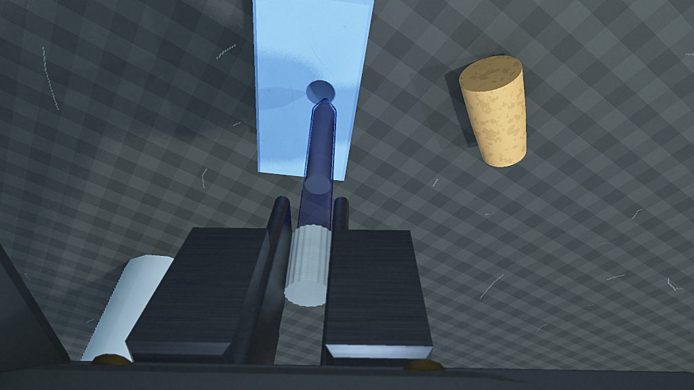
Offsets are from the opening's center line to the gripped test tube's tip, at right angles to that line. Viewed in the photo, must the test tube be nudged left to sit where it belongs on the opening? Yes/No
Yes
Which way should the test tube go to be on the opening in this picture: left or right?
left
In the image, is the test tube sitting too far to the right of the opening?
Yes
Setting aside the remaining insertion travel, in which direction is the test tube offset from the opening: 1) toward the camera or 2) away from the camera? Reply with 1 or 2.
1
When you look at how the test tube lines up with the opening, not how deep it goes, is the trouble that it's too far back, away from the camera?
No
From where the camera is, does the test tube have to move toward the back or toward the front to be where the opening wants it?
back
